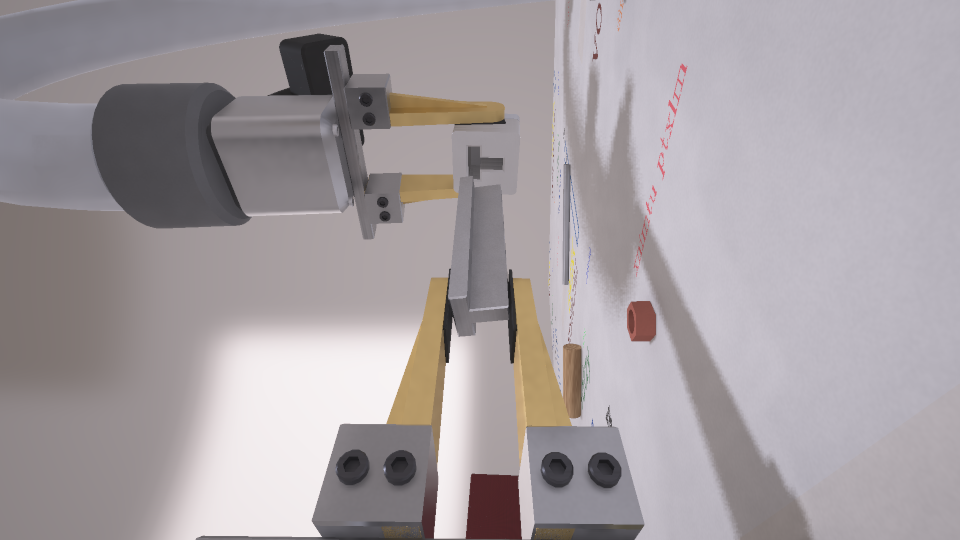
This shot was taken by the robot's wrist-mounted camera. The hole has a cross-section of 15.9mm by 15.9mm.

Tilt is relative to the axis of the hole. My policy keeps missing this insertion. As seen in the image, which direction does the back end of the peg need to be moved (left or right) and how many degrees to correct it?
Left, 3.1 degrees

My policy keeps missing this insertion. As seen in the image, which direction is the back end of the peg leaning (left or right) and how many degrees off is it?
Right, 3.1 degrees

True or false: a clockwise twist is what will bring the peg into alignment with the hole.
True
